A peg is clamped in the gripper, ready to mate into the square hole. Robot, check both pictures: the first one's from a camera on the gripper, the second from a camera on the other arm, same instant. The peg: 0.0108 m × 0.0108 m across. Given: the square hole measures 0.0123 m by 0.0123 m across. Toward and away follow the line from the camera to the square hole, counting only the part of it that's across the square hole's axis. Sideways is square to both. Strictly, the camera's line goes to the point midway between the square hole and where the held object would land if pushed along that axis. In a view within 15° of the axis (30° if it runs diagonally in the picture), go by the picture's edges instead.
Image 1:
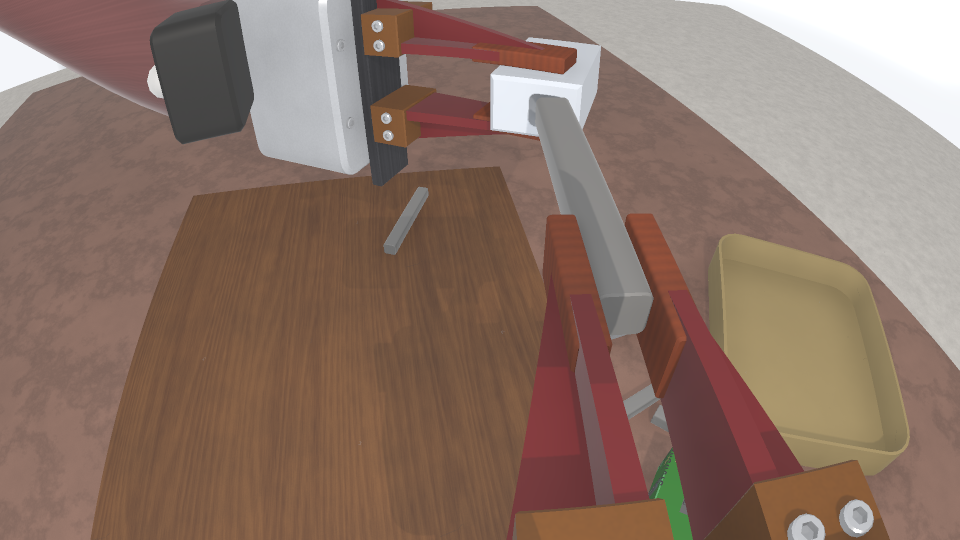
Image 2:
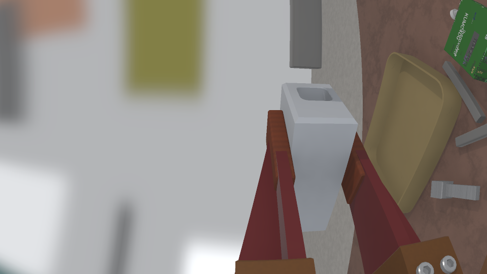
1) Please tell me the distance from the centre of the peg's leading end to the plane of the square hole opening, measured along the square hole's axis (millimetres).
9
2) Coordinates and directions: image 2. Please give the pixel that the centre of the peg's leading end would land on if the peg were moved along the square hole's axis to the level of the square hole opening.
(302, 89)
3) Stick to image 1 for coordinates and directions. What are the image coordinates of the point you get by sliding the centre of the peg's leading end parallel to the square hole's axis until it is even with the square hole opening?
(557, 103)
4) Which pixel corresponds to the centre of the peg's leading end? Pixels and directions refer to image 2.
(305, 68)
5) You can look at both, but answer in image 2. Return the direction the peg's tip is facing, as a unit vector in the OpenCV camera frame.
[-0.01, 0.97, 0.23]
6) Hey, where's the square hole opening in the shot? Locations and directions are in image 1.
(546, 112)
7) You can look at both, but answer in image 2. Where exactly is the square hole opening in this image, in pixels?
(314, 93)
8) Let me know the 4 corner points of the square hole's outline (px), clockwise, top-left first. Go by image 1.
(529, 93), (564, 97), (562, 130), (527, 125)
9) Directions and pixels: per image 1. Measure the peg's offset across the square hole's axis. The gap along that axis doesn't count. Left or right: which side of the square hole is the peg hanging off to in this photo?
right
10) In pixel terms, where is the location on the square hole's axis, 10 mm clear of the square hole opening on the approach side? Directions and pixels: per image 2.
(317, 68)
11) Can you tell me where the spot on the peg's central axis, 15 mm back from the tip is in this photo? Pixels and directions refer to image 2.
(305, 28)
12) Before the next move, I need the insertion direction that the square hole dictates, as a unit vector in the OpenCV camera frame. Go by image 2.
[0.00, 0.84, 0.55]
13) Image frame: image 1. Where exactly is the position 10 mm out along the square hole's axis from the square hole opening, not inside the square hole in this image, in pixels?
(539, 123)
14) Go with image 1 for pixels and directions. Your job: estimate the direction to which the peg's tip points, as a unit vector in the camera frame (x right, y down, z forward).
[-0.03, -0.65, 0.76]
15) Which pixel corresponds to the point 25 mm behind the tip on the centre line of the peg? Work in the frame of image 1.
(565, 147)
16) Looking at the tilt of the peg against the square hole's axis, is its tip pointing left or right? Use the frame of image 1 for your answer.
left
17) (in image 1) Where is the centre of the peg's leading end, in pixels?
(551, 112)
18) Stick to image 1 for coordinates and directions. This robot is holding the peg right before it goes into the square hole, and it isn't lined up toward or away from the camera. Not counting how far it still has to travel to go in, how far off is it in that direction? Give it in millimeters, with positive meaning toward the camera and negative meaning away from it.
+5 mm
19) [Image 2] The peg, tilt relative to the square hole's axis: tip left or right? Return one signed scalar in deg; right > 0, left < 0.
5
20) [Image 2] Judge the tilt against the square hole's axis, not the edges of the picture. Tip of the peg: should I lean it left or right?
Left.
